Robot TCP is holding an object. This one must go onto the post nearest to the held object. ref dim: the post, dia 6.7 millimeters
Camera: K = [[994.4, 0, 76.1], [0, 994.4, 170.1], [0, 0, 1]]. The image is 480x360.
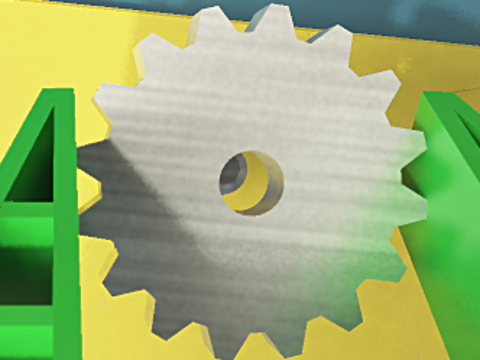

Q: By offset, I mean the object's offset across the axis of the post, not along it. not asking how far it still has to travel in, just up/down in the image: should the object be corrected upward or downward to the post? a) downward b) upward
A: b
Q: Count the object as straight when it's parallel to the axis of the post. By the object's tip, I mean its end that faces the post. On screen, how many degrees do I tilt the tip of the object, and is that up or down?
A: 6°, down
